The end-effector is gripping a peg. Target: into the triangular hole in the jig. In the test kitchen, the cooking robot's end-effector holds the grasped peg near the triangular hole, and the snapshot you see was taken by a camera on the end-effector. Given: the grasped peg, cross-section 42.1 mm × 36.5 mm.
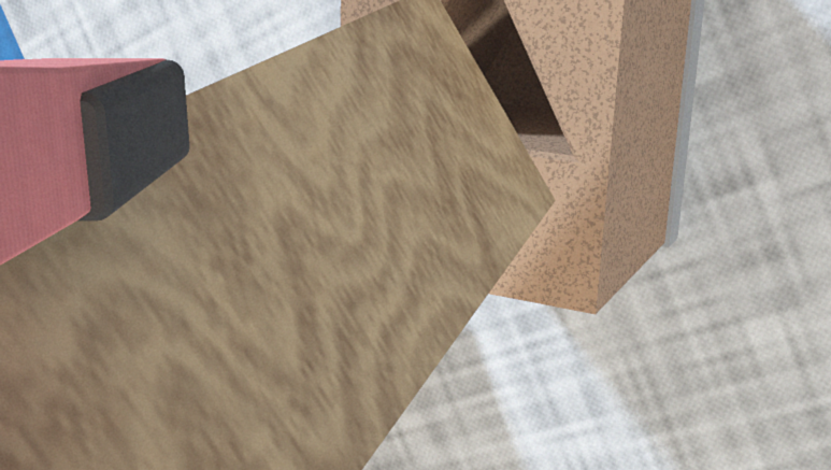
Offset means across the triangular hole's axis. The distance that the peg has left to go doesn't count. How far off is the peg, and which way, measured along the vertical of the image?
6.3 mm toward the bottom
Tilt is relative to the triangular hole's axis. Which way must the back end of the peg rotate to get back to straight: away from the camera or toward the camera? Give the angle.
Away from the camera, 3°
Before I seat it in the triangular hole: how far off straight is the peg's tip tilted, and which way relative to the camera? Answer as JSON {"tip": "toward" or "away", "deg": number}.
{"tip": "away", "deg": 3}
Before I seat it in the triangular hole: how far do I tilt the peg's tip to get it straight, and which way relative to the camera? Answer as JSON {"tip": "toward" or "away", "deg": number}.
{"tip": "toward", "deg": 3}
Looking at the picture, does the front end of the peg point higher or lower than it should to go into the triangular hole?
higher
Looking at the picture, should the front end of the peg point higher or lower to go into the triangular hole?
lower
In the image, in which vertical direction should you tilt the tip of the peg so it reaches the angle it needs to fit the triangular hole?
Down
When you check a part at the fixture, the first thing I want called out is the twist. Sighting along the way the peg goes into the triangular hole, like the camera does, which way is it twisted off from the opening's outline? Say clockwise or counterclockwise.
counterclockwise
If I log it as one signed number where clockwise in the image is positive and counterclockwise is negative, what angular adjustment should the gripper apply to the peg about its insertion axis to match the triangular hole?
3°
